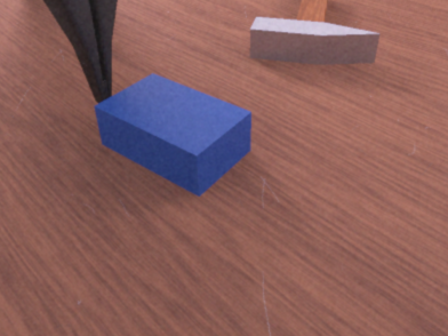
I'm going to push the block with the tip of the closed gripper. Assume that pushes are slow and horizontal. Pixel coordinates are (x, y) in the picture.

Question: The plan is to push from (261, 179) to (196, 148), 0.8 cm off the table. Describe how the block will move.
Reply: It slides along with almost no turn.
